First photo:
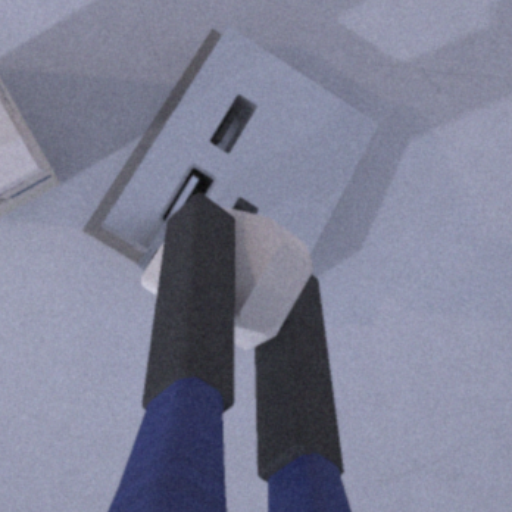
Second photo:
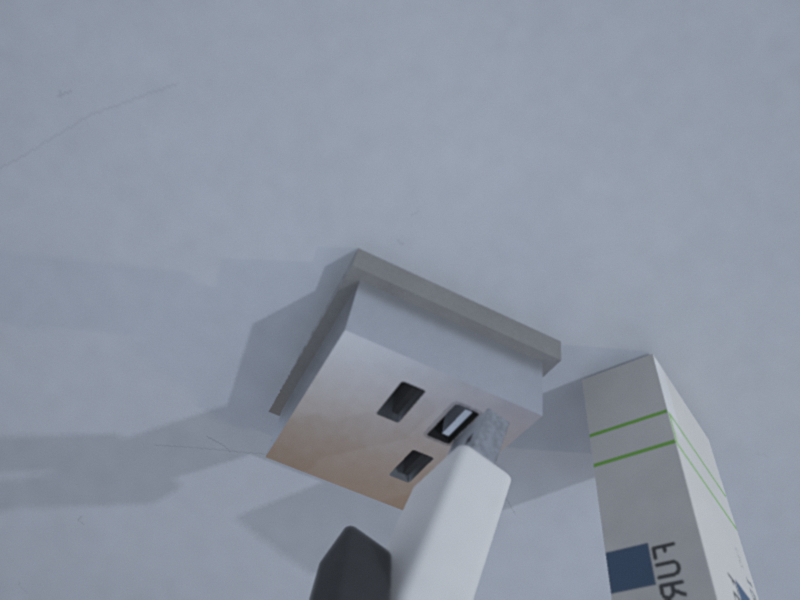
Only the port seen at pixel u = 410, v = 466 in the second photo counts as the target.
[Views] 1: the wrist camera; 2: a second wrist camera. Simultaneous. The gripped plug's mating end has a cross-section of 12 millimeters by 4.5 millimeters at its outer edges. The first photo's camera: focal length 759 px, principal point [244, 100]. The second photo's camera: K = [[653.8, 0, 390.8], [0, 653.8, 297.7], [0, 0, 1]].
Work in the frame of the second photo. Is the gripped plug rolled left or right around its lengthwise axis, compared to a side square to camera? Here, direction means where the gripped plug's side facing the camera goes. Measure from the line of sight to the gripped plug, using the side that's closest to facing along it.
Right
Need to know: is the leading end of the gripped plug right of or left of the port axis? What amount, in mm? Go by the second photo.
Right, 12.5 mm
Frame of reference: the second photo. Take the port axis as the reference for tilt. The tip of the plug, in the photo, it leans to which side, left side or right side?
right
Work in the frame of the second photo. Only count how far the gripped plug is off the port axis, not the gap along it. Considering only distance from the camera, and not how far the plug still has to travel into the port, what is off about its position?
It is too close to the camera
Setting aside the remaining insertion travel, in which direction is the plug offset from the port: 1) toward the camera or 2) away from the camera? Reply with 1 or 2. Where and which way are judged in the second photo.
1
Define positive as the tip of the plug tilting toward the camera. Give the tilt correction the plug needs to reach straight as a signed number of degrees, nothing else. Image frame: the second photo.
8
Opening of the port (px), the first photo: [233, 123]
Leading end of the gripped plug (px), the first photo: [162, 244]
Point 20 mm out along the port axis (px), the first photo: [257, 103]
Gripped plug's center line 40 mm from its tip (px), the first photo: [256, 282]
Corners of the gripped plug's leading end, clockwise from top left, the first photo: [171, 211], [188, 224], [154, 277], [135, 265]
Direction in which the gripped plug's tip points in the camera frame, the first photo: [-0.43, 0.04, 0.90]
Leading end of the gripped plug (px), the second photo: [480, 431]
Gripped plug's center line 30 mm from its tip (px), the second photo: [422, 578]
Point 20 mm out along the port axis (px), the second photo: [395, 556]
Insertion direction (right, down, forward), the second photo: [0.16, -0.68, 0.71]
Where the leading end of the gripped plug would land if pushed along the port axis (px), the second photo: [483, 396]
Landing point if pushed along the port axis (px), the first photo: [157, 245]
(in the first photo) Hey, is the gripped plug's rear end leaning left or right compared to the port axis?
Right
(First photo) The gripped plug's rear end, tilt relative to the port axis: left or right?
Right
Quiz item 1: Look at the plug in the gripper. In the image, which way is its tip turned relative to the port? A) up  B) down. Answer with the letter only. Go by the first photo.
A
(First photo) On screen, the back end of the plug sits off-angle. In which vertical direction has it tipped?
Down
